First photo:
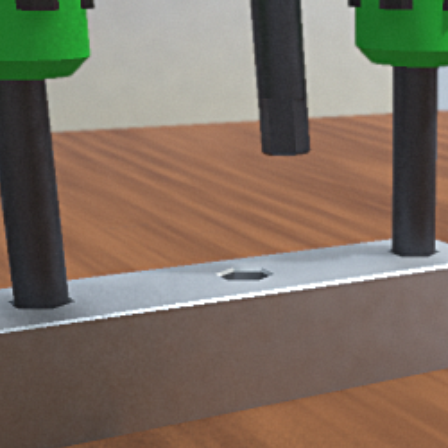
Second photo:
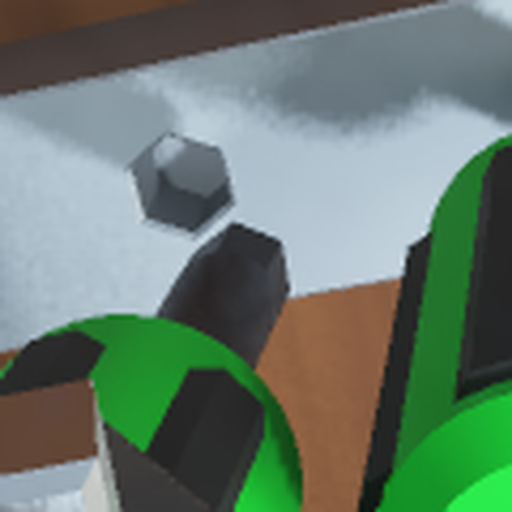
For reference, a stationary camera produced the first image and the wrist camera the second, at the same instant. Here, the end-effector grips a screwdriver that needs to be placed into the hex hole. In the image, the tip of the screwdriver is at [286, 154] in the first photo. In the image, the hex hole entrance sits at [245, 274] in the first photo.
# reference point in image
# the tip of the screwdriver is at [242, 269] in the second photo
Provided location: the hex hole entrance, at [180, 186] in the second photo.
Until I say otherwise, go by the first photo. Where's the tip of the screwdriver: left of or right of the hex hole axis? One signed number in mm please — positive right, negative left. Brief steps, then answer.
Tip at [286, 154], hex hole at [245, 274]
Gap along the axis ≈ 21.7 mm
Pushed straight in, it lands at [289, 270]
Its miss has a component of 44.7 px right
Scale that way ≈ 5.36 px/mm
Offset = 44.7 / 5.36 = 8.3 mm
Answer: 8.3
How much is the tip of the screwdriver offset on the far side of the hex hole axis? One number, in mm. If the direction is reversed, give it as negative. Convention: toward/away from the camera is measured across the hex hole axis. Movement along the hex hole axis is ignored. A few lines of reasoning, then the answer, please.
The first photo: tip at [286, 154], hex hole at [245, 274]
The second photo: tip at [242, 269], hex hole at [180, 186]
Let g be the gap along the axis, d the offset away from the first photo's camera, and s the offset to the right in the first photo
s ≈ 8.3 mm
In the first photo it looks 21.5 mm out along the axis: 0.97 g + 0.25 d = 21.5
In the second photo it looks 4.3 mm out along the axis: 0.36 g - 0.92 d - 0.18 s = 4.3
Solving: g = 21.6 mm, d = 2.2 mm
Answer: 2.2
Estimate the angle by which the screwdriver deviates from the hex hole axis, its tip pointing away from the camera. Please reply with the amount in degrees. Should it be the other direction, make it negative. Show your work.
If it were straight, the screwdriver would be seen about 81° from end-on
It's seen about 86° from end-on
Its back end leans 86 - 81 = 5° away from the camera, so its tip points toward the camera
Answer: -5
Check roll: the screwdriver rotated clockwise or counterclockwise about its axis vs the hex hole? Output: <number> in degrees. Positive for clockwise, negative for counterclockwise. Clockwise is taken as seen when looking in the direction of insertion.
3
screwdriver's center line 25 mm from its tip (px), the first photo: [276, 8]
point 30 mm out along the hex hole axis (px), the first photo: [237, 108]
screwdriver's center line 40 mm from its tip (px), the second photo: [160, 426]
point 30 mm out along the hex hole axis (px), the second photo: [127, 306]
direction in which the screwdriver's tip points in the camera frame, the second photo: [0.24, -0.28, 0.93]
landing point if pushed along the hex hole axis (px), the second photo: [272, 185]
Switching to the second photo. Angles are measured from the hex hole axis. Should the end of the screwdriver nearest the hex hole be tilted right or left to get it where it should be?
left
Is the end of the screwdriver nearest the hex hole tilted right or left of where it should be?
right
